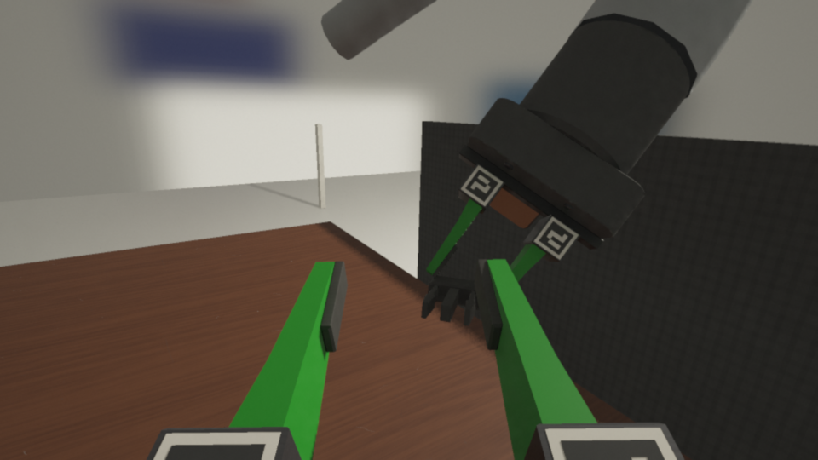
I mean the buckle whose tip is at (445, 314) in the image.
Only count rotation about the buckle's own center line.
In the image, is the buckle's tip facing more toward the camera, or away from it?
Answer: toward
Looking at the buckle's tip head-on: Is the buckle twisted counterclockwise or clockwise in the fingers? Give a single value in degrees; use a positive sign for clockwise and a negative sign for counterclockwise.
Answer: -30
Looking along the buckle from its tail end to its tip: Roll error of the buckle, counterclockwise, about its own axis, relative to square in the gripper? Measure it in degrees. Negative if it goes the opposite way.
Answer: -30
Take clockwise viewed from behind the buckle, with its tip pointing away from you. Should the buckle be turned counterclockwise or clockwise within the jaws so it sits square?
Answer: counterclockwise
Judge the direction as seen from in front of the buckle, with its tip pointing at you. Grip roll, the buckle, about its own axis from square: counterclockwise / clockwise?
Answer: counterclockwise
